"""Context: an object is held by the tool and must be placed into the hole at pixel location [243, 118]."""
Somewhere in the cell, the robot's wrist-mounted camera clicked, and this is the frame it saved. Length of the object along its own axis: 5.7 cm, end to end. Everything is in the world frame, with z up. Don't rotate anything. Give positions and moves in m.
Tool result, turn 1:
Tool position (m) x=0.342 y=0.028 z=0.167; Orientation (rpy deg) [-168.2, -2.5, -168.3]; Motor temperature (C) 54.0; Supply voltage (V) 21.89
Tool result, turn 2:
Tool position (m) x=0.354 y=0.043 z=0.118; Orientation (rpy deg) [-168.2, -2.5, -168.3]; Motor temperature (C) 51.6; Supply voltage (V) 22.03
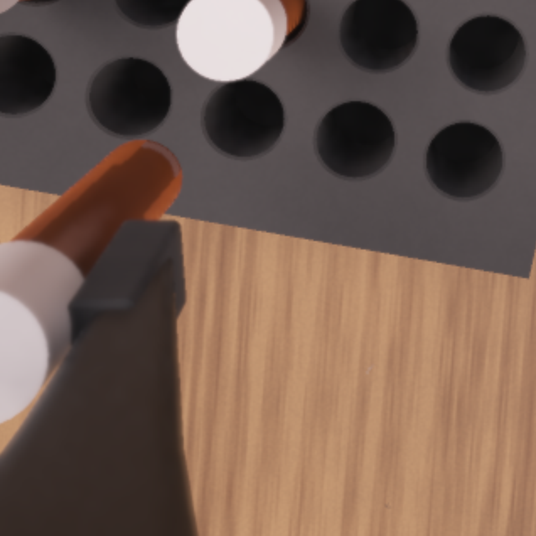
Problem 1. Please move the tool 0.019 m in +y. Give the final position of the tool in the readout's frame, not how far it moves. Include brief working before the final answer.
Now at x=0.354 y=0.043 z=0.118
Move by x=0.000 y=0.019 z=0.000
x: 0.354 + 0.000 = 0.354
y: 0.043 + 0.019 = 0.062
z: 0.118 + 0.000 = 0.118
So: x=0.354 y=0.062 z=0.118
